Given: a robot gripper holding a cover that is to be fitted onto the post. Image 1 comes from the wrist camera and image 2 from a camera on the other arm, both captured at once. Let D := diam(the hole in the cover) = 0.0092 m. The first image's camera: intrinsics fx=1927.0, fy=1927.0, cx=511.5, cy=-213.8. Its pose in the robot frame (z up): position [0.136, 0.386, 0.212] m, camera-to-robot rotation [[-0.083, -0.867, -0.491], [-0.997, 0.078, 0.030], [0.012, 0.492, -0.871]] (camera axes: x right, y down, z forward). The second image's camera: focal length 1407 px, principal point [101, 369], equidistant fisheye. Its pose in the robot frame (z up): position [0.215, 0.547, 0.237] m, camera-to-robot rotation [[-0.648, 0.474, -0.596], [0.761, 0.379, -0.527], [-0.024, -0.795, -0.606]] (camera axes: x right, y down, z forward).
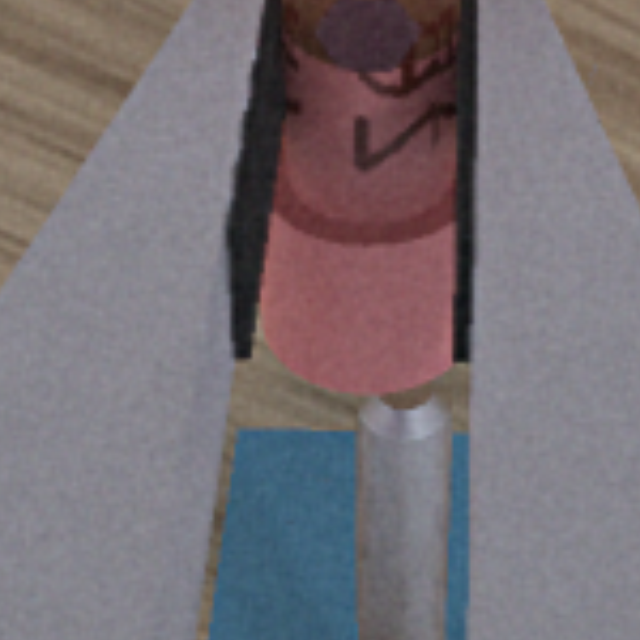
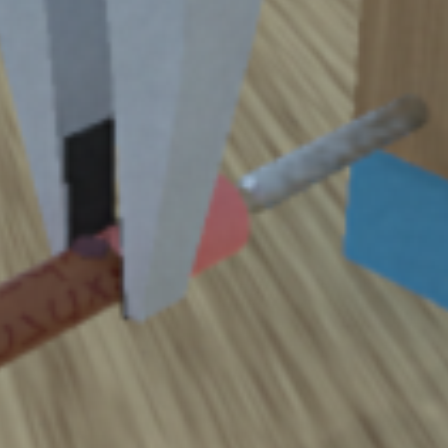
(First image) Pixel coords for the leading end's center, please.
[371, 313]

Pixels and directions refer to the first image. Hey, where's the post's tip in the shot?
[405, 388]

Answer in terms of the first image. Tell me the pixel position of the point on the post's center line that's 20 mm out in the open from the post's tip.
[407, 214]

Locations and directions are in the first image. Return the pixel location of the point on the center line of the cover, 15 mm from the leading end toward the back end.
[371, 174]

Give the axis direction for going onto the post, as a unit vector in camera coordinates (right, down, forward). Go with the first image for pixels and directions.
[-0.04, 0.87, 0.49]

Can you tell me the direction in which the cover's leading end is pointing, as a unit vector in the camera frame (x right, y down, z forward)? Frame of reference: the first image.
[-0.04, 0.87, 0.49]

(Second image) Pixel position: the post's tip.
[245, 197]

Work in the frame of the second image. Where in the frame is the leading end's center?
[217, 211]

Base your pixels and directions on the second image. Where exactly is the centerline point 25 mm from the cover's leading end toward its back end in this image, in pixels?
[125, 258]

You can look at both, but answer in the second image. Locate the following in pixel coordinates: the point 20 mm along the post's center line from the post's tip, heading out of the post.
[177, 233]

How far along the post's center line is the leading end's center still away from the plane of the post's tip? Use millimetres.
11.8 mm

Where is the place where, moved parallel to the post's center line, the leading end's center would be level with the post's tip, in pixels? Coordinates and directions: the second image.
[256, 190]

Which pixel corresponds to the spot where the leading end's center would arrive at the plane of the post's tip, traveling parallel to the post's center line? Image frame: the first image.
[371, 413]

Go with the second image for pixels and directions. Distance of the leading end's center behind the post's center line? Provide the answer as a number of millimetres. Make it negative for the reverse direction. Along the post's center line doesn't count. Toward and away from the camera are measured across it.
-4.1

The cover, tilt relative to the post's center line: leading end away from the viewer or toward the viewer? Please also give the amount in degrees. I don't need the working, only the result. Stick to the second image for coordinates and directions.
0 degrees
